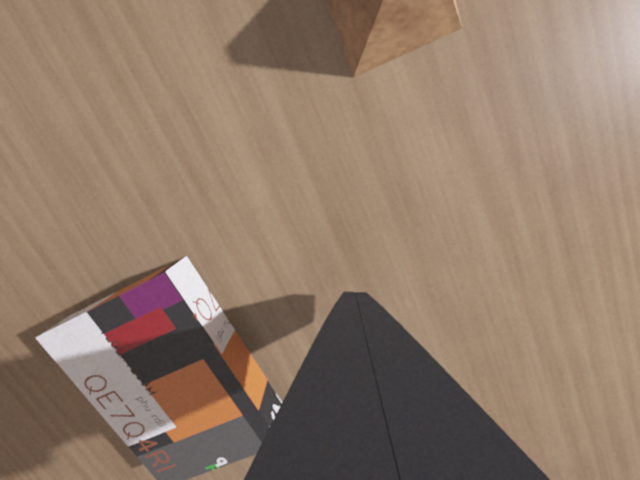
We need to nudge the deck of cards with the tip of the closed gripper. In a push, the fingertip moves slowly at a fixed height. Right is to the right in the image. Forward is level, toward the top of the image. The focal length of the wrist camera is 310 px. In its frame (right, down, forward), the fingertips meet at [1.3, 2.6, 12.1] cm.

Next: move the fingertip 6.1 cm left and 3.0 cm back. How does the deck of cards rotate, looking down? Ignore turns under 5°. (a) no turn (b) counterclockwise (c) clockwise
a

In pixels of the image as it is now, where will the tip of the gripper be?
[207, 366]

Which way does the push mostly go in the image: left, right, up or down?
left
